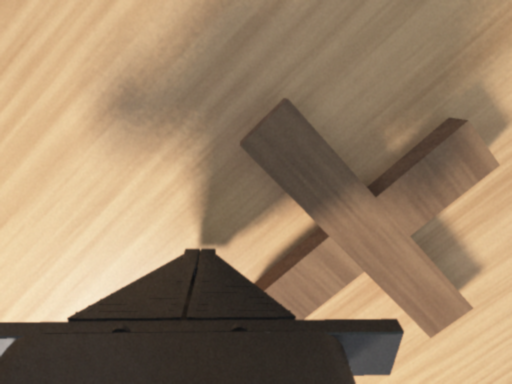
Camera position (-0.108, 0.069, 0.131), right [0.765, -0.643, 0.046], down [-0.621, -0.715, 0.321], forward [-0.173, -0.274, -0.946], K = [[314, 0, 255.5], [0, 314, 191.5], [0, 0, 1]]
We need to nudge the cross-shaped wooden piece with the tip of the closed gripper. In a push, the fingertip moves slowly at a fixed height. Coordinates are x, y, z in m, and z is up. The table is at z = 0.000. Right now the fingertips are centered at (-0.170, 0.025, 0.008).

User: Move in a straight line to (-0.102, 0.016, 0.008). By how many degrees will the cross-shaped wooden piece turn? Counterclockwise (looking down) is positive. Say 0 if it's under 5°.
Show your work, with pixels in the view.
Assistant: The push goes from (201, 260) to (334, 178).
In the view, it goes mostly right.
The center of mass is at (364, 230).
The push's line passes above the center of mass.
Pushing right, above the center of mass, turns it clockwise.
Answer: -21

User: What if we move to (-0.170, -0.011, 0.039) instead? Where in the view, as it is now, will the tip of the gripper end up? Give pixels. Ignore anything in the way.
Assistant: (256, 365)

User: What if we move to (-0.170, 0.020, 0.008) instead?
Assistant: (208, 266)
